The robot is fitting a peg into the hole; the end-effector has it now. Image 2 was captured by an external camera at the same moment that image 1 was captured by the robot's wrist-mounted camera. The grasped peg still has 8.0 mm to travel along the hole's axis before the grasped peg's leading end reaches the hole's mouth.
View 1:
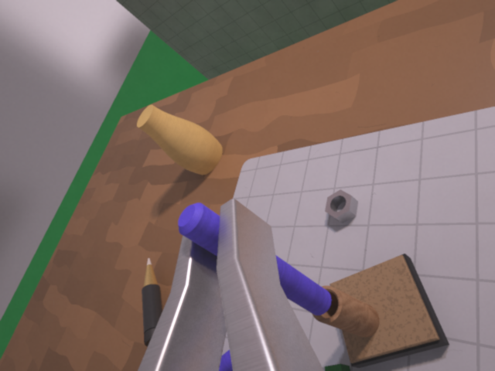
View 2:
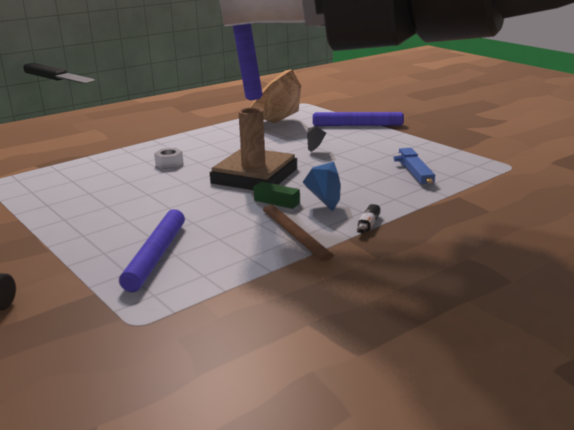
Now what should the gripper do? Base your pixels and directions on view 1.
Swing the peg's rear end 6 degrees down in the image and 5 degrees closer to the camera, pivoting on its tip. Shift the peg 3.1 mm farther from the camera. Then guide it straight in.
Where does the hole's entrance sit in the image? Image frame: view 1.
(325, 303)
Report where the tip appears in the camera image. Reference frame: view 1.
(321, 303)
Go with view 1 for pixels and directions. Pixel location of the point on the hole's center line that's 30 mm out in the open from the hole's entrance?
(289, 288)
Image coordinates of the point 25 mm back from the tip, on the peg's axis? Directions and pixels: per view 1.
(289, 282)
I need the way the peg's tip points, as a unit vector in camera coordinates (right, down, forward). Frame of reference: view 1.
[0.67, 0.54, 0.52]
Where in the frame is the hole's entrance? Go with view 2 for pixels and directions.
(250, 110)
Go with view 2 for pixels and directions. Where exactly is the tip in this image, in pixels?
(254, 99)
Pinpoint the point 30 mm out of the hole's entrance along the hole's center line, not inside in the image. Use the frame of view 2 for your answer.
(248, 68)
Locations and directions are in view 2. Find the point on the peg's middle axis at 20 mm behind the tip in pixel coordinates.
(249, 70)
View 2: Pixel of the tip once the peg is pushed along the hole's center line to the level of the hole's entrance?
(255, 110)
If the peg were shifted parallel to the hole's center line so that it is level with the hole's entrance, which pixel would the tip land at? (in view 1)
(330, 307)
